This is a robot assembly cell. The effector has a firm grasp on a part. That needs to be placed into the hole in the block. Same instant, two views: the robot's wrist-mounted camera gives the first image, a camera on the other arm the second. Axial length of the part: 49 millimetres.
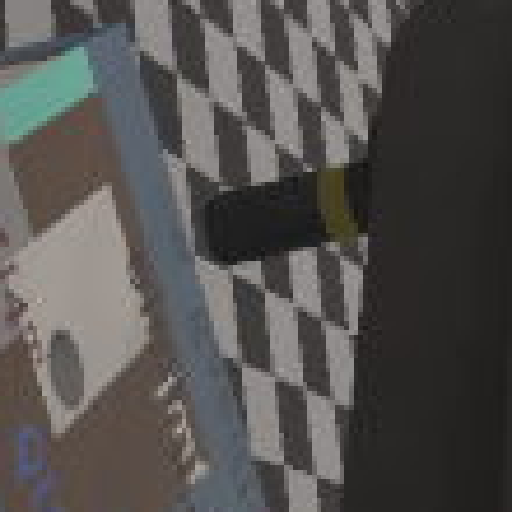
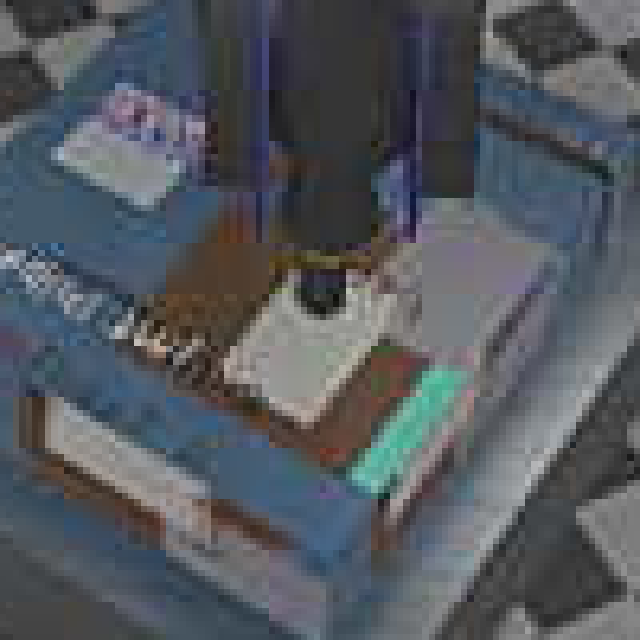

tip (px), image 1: (215, 231)
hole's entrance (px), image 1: (66, 369)
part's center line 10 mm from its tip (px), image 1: (363, 197)
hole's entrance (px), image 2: (316, 290)
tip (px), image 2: (320, 302)
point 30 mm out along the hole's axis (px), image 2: (331, 76)
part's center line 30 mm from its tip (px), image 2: (342, 77)
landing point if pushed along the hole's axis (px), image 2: (316, 363)
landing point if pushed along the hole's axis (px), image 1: (87, 259)

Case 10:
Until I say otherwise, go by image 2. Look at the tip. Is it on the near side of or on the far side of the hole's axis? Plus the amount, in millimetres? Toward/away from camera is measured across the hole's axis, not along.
near side, 9 mm

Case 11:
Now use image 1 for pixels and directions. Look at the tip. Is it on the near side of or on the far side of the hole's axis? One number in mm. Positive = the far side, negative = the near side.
+6
